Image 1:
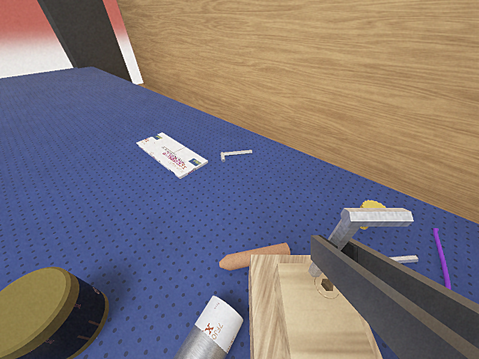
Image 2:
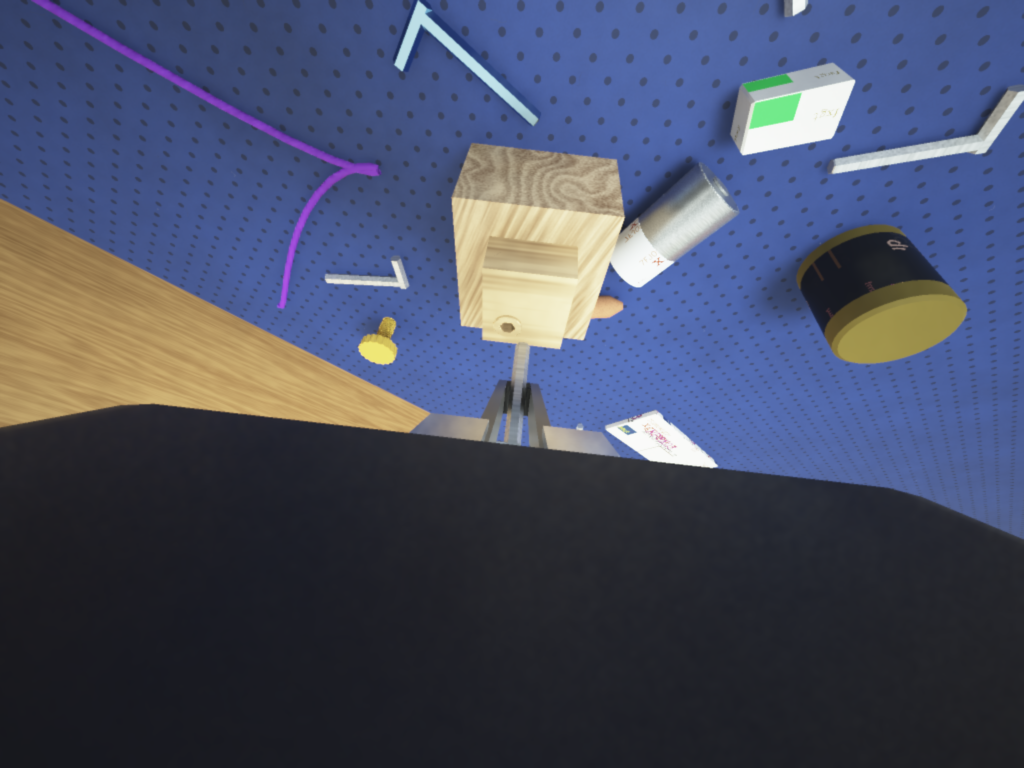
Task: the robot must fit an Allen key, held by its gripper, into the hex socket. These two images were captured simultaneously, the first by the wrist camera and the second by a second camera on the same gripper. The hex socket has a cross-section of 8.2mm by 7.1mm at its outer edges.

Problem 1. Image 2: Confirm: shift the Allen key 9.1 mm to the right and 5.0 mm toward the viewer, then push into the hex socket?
No. That move goes the wrong way. Move the Allen key 9.1 mm to the left and 5.0 mm toward the viewer. Then guide it straight in.
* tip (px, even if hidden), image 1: (313,272)
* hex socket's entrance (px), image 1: (327,284)
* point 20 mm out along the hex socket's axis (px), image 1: (339,272)
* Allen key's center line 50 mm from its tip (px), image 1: (345,229)
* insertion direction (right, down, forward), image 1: [0.00, 0.74, 0.68]
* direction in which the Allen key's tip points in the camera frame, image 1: [0.00, 0.73, 0.68]
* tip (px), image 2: (522,345)
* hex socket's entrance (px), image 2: (507,327)
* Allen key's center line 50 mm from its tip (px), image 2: (513,431)
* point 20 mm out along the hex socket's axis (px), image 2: (503,357)
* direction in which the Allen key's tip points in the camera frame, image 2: [0.10, -0.81, 0.58]
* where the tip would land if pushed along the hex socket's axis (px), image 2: (523,336)
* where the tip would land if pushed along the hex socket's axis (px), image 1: (311,275)
